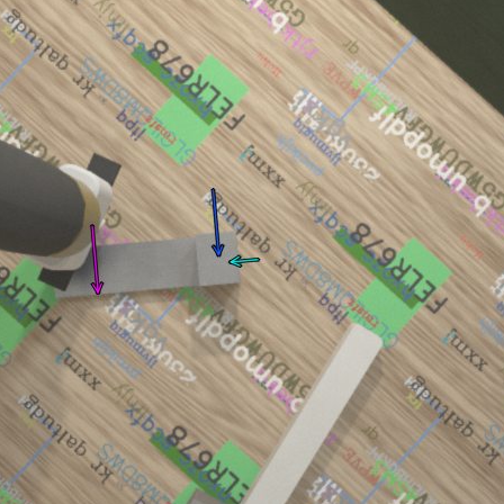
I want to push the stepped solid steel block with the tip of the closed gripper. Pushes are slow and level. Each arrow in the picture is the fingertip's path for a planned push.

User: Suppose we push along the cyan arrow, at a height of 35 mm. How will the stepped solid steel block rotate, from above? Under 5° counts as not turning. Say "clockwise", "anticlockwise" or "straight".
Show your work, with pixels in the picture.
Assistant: The push goes from [258, 259] to [230, 261].
In the picture, it goes mostly left.
The center of mass is at [176, 262].
The push's line passes through the center of mass.
Pushing left, through the center of mass, slides it with almost no turn.
Answer: straight
